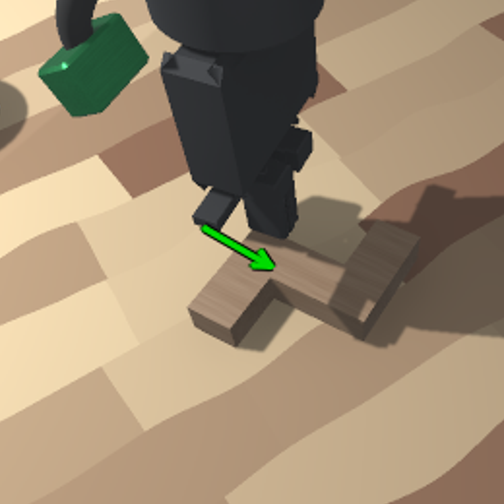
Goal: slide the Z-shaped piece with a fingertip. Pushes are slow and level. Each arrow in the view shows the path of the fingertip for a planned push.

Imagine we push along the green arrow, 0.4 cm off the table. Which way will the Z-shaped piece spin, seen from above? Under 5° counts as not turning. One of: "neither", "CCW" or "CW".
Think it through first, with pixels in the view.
The push goes from [204, 228] to [270, 266].
In the view, it goes mostly right.
The center of mass is at [308, 281]. Projected to the push's height, it's at [309, 287].
The push's line passes through the center of mass.
Pushing right, through the center of mass, slides it with almost no turn.
Answer: neither
